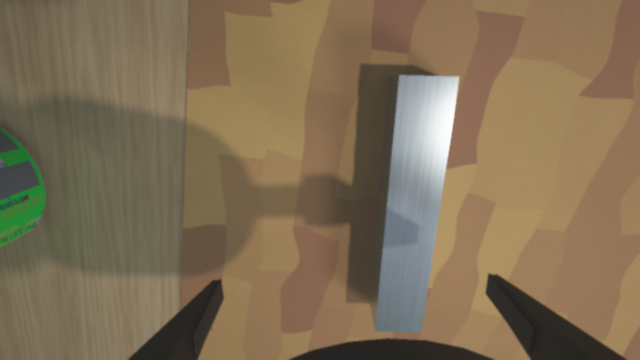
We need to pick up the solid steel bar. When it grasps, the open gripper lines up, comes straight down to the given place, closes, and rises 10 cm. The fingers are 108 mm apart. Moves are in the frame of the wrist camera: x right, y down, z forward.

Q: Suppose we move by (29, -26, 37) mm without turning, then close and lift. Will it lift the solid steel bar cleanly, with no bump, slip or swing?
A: Yes.

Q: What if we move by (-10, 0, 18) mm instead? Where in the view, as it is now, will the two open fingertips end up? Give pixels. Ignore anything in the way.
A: (212, 275) and (445, 271)
